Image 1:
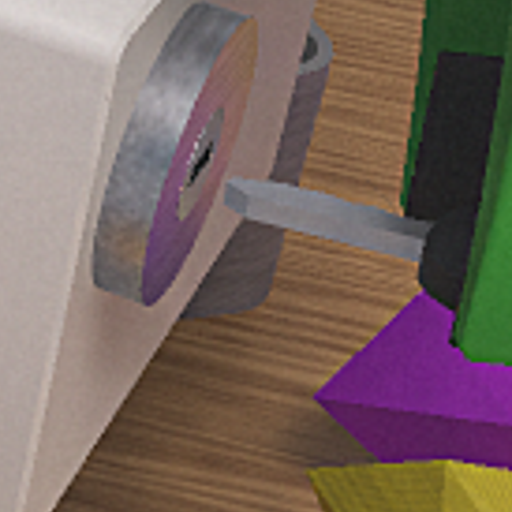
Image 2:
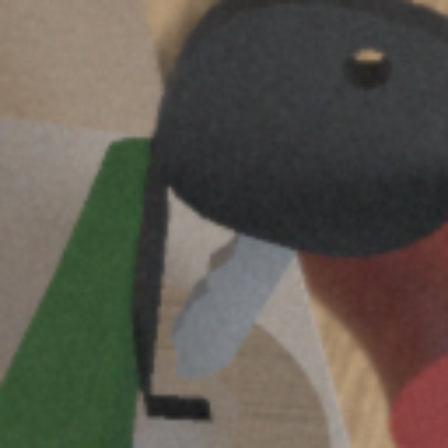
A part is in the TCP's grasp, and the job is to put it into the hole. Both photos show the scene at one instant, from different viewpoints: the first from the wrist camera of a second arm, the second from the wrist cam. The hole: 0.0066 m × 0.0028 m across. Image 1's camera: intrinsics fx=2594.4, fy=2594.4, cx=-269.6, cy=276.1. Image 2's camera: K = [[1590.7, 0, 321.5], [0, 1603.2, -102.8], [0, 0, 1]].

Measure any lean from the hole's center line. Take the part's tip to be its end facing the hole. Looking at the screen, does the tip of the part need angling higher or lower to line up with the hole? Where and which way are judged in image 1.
Higher
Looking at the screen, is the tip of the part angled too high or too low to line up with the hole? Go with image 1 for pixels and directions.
Too low
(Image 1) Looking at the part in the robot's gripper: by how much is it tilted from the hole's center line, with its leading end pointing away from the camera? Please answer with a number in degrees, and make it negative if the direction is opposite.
4
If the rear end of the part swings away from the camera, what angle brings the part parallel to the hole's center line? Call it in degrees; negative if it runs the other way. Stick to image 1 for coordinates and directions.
4
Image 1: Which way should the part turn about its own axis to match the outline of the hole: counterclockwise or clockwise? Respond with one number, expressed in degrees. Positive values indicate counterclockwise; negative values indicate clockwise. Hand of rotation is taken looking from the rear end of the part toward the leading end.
13
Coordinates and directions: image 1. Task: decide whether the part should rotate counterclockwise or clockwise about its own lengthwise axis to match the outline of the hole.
counterclockwise
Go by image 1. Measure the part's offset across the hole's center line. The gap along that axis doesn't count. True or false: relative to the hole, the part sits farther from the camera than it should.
True
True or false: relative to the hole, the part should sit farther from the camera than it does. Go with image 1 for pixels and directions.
False
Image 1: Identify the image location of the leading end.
x=227, y=190
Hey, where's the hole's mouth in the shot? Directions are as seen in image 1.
x=200, y=163
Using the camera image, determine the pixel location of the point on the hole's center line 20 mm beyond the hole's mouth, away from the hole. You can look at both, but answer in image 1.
x=391, y=229
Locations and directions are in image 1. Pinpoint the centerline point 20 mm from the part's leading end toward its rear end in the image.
x=422, y=240
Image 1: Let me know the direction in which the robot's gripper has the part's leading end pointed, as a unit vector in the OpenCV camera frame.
[-0.88, -0.26, 0.39]
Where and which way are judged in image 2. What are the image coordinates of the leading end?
x=186, y=366
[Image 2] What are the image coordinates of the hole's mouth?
x=177, y=407
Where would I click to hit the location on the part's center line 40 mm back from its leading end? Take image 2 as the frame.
x=356, y=74
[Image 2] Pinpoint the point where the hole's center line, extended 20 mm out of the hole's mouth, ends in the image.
x=250, y=256
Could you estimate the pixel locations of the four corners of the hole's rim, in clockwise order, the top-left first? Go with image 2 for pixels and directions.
x=142, y=393, x=207, y=398, x=212, y=422, x=146, y=418
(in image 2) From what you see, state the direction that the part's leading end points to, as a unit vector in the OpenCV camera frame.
[-0.39, 0.74, 0.55]
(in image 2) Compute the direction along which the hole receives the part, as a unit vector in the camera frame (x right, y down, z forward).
[-0.36, 0.81, 0.46]
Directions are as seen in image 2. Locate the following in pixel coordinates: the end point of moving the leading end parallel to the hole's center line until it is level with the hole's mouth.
x=174, y=390
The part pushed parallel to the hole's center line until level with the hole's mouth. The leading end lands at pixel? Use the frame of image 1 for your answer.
x=196, y=179
